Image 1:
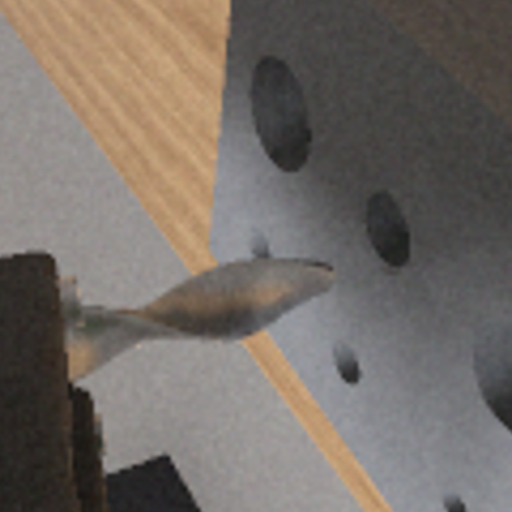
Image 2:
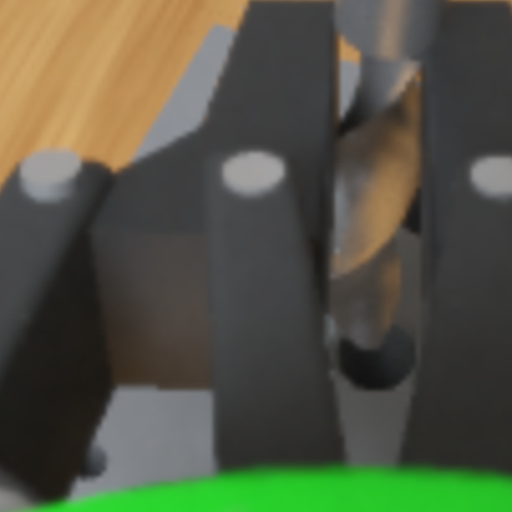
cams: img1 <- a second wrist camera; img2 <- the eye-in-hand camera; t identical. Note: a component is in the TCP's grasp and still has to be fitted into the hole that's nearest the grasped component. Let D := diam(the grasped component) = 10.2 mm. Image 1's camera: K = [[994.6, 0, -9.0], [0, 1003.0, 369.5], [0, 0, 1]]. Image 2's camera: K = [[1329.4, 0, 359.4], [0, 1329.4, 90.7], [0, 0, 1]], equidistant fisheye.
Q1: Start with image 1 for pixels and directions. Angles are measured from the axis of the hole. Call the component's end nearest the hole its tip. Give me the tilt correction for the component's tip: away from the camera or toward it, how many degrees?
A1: Toward the camera, 2°
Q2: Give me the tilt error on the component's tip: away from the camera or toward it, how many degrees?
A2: Away from the camera, 2°
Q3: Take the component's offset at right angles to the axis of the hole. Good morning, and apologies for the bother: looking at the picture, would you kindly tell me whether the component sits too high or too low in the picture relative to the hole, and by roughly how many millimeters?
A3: Too low, by 3.4 mm
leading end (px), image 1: (316, 279)
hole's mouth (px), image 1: (381, 231)
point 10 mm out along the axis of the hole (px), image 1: (315, 253)
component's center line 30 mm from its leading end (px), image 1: (107, 335)
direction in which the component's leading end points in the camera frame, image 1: [0.96, -0.25, 0.16]
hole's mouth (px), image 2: (376, 351)
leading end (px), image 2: (353, 318)
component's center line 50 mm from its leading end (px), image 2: (387, 38)
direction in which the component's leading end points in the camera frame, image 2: [-0.07, 0.65, 0.76]
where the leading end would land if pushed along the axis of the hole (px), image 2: (353, 362)
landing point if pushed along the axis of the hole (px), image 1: (389, 255)
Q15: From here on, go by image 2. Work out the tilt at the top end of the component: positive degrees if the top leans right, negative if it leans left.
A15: +4°
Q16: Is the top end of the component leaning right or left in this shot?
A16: Right.
